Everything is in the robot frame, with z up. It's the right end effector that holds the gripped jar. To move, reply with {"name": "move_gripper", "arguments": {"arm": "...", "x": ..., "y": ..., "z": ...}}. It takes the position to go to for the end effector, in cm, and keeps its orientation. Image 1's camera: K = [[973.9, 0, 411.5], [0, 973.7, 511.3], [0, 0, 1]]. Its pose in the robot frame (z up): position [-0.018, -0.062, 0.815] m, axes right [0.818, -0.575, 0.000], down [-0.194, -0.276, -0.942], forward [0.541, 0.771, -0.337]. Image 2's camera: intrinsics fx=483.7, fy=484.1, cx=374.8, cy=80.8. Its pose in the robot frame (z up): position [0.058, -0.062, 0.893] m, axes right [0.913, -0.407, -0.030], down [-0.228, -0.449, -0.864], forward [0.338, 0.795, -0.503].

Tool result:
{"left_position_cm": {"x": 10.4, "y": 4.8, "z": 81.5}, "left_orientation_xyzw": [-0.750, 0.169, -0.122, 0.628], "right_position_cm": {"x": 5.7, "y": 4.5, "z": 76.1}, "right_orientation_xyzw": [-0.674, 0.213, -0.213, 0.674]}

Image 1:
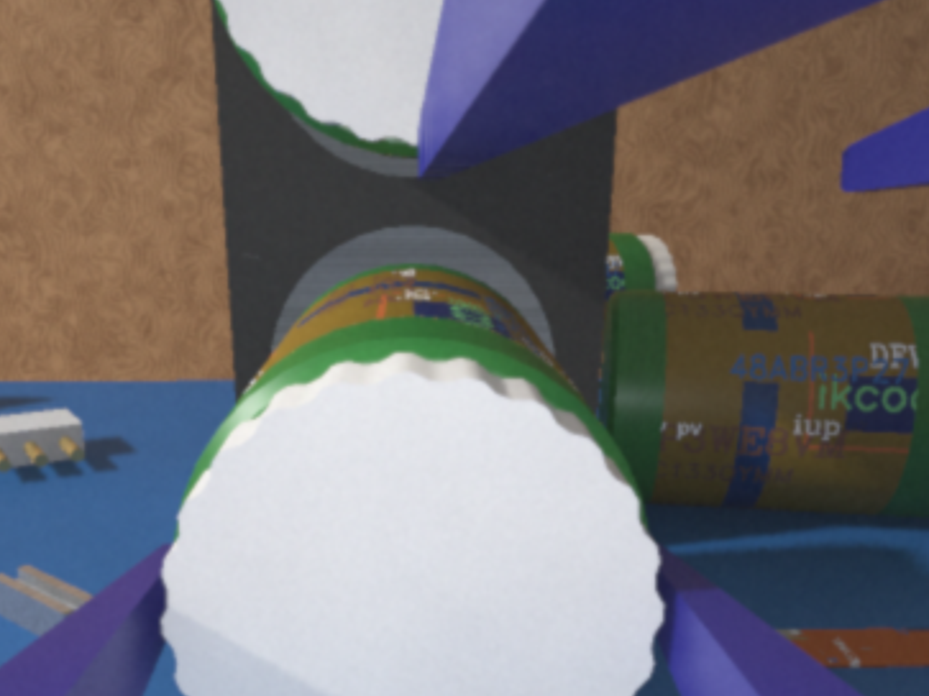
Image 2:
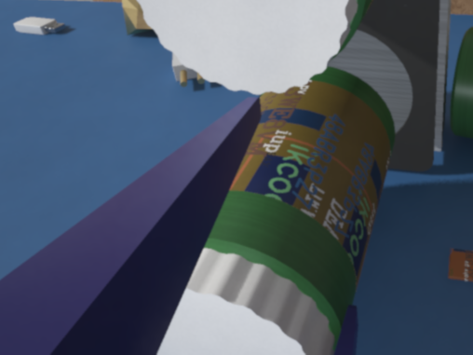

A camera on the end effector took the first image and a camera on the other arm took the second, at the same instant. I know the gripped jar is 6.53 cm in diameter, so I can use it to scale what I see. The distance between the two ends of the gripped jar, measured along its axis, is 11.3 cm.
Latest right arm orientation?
[-0.674, 0.213, -0.213, 0.674]
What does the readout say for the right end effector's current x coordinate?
5.7 cm
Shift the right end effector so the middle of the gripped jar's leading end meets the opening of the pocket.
{"name": "move_gripper", "arguments": {"arm": "right", "x": 7.2, "y": 6.6, "z": 76.3}}
